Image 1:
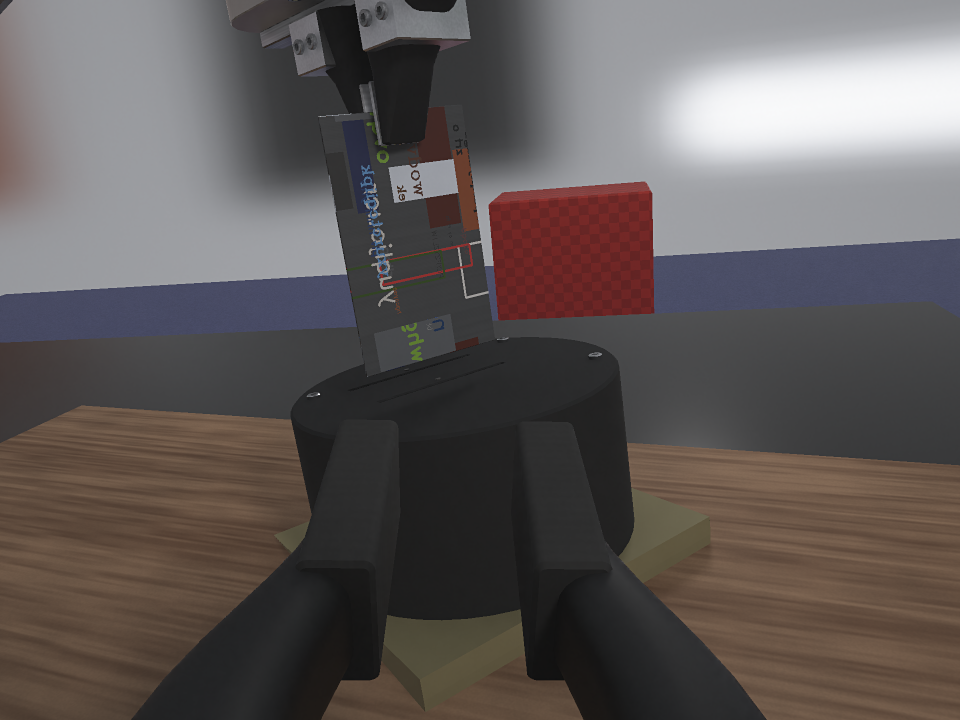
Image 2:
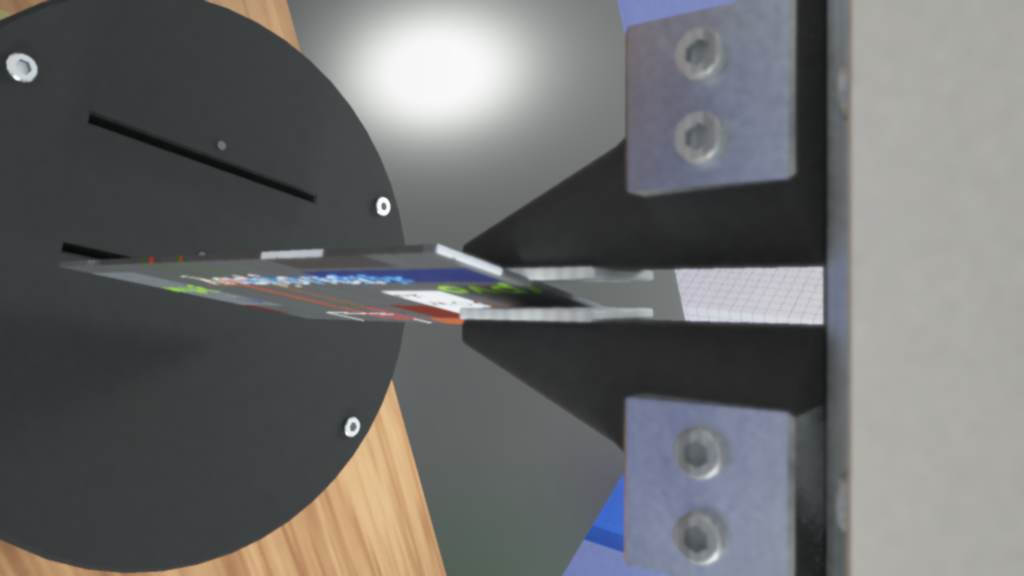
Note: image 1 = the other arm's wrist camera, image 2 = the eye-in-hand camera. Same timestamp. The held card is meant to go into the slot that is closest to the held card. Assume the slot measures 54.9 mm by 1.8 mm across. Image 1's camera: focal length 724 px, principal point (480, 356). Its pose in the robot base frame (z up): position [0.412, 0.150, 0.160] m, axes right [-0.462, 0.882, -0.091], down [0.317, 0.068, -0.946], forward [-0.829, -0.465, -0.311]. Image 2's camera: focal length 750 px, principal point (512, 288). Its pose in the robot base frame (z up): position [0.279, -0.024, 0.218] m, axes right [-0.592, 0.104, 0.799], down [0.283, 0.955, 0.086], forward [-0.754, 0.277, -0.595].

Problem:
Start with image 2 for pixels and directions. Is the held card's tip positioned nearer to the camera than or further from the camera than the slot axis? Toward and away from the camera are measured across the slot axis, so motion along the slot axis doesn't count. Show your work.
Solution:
Image 2: leading end at (201, 294), slot at (197, 276)
Image 1: leading end at (434, 357), slot at (444, 381)
Let g be the gap along the axis, d the offset away from image 2's camera, and s the offset downward in image 2
s ≈ 3.8 mm
In image 2 it looks 0.6 mm out along the axis: 0.52 g + 0.85 d - 0.02 s = 0.6
In image 1 it looks 9.1 mm out along the axis: 0.96 g + 0.17 d - 0.2 s = 9.1
Solving: g = 11.4 mm, d = -6.2 mm
Final answer: nearer
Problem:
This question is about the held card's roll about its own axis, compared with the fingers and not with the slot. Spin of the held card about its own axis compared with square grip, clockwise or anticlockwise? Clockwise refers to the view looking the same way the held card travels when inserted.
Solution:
clockwise
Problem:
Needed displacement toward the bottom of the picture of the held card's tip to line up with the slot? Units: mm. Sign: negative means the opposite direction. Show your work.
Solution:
Leading end at (201, 294), slot at (197, 276)
Gap along the axis ≈ 11.3 mm
Pushed straight in, it lands at (170, 293)
Its miss has a component of 17.8 px toward the bottom of the picture
Scale that way ≈ 4.72 px/mm
Offset = 17.8 / 4.72 = 3.8 mm
Final answer: -3.8
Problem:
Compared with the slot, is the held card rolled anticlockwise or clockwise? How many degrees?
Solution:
1° clockwise
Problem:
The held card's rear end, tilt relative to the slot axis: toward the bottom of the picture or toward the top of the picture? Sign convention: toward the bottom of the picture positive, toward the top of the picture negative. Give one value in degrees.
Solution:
0
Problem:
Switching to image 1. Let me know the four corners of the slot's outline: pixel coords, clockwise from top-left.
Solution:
(379, 400), (500, 362), (502, 363), (381, 401)
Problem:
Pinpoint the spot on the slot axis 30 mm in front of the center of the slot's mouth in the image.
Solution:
(431, 302)
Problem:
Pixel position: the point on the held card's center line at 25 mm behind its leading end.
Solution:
(422, 289)
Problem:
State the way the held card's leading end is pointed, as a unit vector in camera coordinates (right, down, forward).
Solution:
[0.14, 0.96, 0.24]
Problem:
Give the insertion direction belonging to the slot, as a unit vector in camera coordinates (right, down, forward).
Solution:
[0.14, 0.96, 0.24]
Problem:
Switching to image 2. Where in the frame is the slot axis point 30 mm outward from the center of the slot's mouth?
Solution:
(286, 274)
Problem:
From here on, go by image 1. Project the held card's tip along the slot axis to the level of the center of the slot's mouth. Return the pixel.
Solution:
(438, 387)
